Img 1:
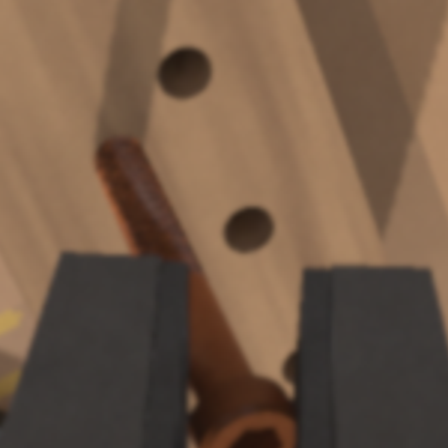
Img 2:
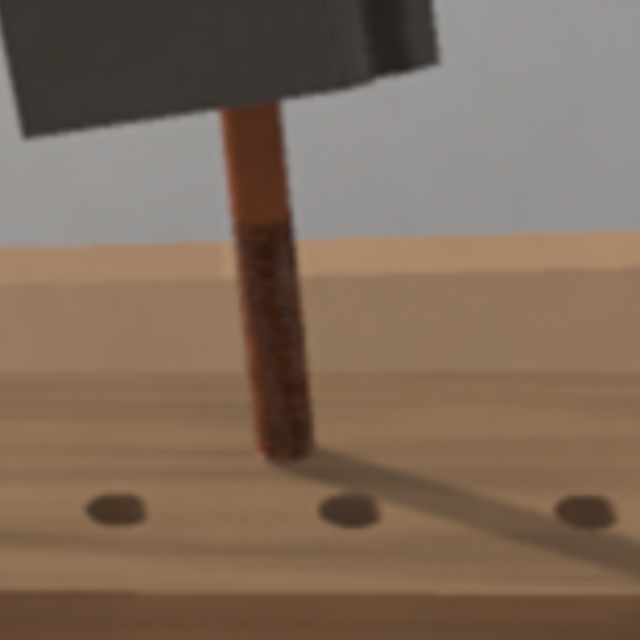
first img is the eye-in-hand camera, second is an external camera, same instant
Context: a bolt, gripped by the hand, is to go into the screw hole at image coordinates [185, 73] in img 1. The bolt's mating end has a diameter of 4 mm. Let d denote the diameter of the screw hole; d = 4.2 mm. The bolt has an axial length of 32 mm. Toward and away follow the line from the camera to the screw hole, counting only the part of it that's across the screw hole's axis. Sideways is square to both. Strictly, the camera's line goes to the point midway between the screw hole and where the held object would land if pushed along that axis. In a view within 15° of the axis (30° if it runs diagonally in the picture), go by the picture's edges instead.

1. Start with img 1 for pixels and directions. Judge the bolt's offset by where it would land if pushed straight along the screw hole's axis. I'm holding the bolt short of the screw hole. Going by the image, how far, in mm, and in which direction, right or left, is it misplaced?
7.3 mm, left

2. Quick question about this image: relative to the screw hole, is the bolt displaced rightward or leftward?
It's displaced leftward.

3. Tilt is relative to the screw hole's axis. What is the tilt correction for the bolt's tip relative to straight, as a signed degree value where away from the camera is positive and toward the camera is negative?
+6°

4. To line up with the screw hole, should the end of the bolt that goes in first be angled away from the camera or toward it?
away

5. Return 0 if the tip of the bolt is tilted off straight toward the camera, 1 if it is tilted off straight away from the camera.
0

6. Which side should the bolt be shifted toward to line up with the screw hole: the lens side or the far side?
the lens side
